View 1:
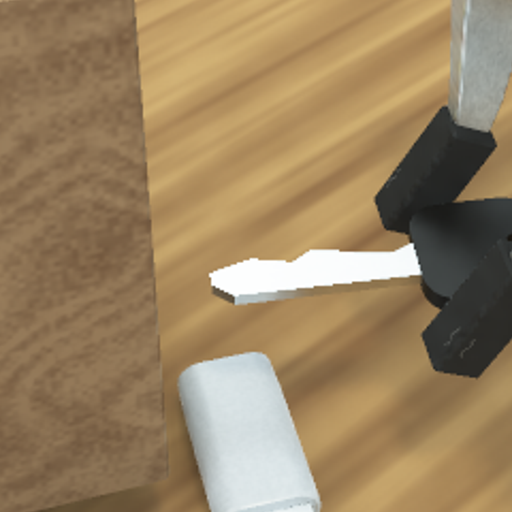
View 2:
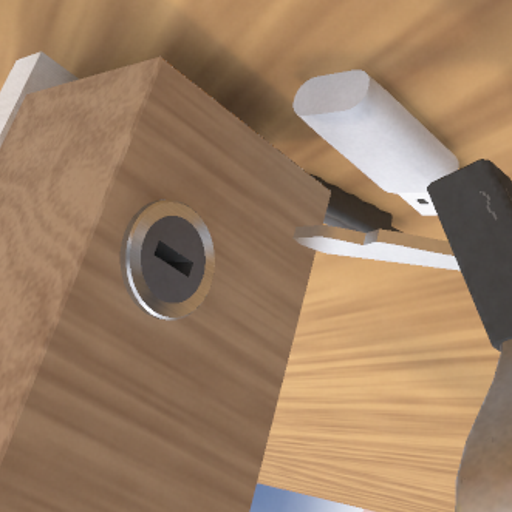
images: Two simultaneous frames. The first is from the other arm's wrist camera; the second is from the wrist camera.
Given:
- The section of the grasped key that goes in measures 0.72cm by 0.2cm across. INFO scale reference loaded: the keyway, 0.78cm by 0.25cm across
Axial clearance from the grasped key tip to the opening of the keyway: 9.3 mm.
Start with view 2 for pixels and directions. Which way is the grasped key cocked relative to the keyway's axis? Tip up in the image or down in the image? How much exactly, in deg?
4.9° up
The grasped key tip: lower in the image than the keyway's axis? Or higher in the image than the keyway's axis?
higher
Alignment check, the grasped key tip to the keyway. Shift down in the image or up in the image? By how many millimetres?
4.1 mm down
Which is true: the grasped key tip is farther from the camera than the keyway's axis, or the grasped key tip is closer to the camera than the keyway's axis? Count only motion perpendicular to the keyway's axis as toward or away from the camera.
farther
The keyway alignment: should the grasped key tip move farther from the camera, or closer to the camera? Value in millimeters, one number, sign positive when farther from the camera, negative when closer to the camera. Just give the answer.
-18.0
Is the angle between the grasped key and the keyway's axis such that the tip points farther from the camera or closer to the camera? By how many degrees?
7.7° closer
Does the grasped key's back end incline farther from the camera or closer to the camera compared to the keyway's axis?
farther
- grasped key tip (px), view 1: (211, 283)
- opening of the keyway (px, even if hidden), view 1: (121, 172)
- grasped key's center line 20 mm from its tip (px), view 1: (348, 268)
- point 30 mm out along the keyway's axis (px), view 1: (318, 133)
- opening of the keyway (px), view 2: (173, 258)
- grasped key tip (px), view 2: (297, 235)
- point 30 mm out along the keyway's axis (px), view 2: (334, 266)
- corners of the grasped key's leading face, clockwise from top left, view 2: (296, 226), (302, 232), (299, 244), (292, 238)
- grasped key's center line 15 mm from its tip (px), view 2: (389, 245)
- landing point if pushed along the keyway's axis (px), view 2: (254, 235)
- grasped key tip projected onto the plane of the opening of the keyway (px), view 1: (148, 297)
